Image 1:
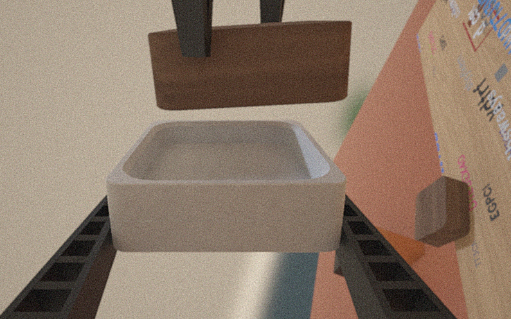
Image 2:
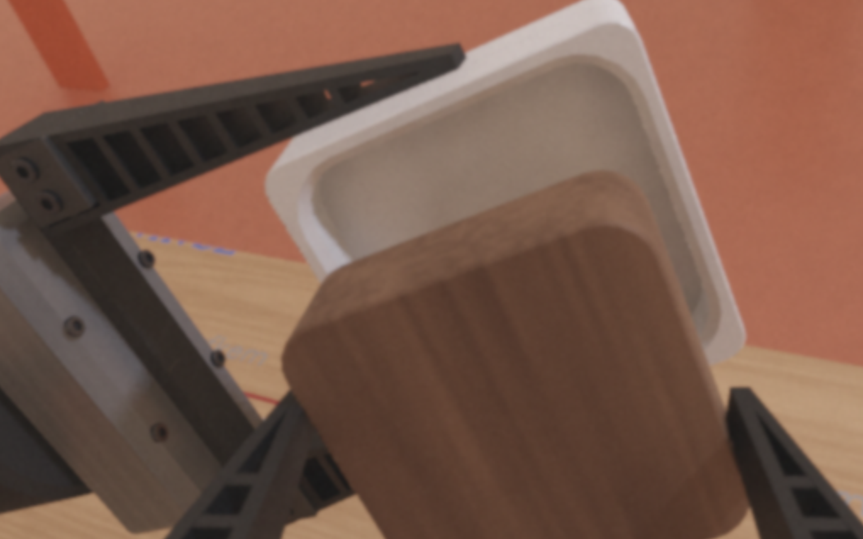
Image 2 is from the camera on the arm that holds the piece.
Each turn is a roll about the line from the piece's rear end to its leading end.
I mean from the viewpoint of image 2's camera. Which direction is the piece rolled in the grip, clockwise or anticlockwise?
anticlockwise

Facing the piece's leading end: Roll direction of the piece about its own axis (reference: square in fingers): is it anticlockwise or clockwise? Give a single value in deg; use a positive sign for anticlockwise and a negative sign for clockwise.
-23.0

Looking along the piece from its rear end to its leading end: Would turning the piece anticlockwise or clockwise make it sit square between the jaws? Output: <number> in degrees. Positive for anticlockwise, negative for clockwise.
-23.0

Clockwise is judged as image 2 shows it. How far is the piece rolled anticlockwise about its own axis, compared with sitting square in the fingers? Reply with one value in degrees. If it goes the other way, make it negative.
23.0
